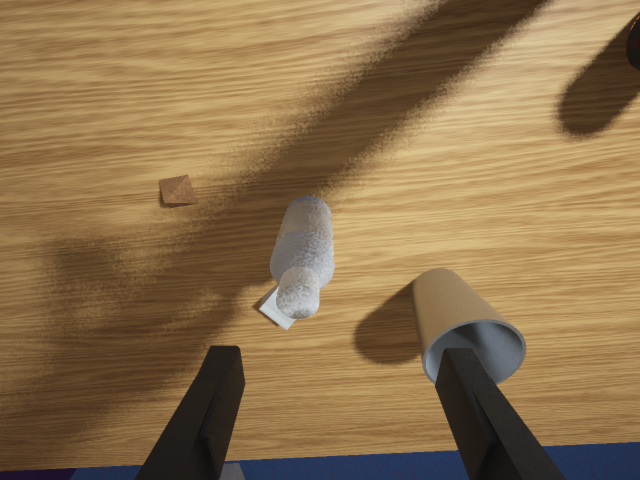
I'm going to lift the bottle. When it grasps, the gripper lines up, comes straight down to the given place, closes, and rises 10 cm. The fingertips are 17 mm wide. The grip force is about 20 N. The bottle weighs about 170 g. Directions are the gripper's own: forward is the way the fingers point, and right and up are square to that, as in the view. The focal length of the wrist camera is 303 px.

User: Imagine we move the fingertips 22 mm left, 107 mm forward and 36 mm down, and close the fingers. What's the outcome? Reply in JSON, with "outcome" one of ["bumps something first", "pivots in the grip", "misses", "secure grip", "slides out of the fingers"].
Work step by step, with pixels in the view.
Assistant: Open fingertips: [253, 280] and [348, 281]
Their height above the table: 119 mm
Way in: clear.
The fingers overlap it by 25 mm from their tips.
Width at the pads: 28 mm
Once gripped, the pads press on it about 30° from head-on.
Weight: about 170 g
Center of mass: [305, 244], 0 mm horizontally from the middle of where it's gripped
The pads can hold that.
Answer: {"outcome": "secure grip"}

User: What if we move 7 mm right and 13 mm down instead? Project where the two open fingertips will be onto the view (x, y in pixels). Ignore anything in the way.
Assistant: [265, 390] and [451, 392]

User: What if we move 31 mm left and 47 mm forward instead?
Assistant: [202, 286] and [341, 288]

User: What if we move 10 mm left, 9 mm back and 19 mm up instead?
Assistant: [195, 345] and [427, 347]

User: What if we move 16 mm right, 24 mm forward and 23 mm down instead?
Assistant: [296, 359] and [448, 361]
